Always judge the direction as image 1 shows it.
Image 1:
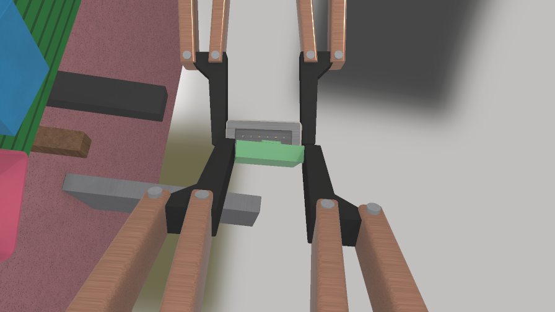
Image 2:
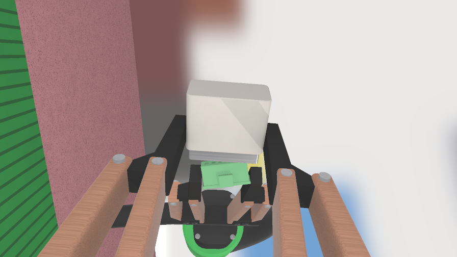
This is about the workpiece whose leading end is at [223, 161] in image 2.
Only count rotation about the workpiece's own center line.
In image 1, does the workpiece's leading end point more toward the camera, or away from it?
Away

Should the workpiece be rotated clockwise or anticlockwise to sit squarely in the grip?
Clockwise
